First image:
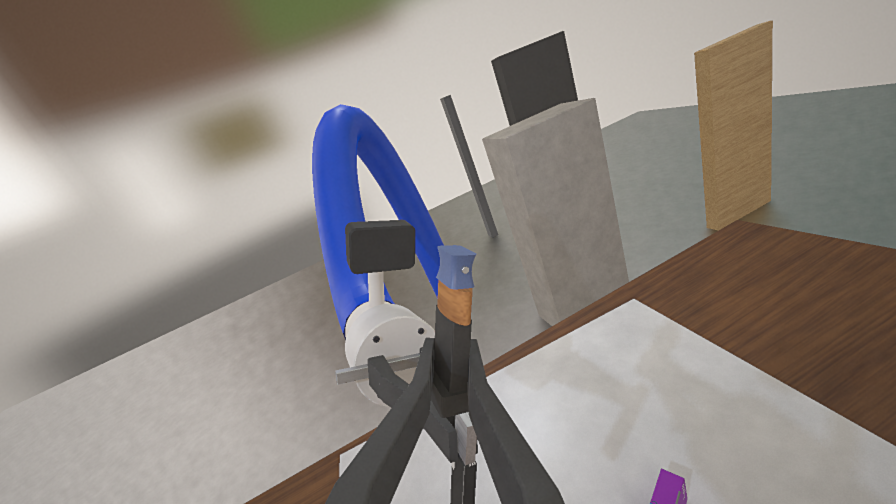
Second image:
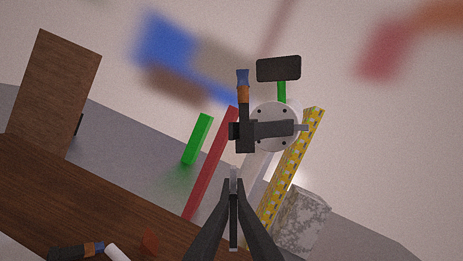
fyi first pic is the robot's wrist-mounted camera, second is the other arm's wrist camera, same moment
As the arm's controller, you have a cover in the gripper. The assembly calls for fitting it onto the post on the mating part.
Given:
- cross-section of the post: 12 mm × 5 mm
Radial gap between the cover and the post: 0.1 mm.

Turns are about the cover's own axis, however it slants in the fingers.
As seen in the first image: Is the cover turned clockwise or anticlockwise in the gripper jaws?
Anticlockwise
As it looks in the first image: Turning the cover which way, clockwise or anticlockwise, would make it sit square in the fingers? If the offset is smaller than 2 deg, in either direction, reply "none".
Clockwise
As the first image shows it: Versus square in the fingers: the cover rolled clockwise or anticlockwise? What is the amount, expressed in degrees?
24 deg anticlockwise
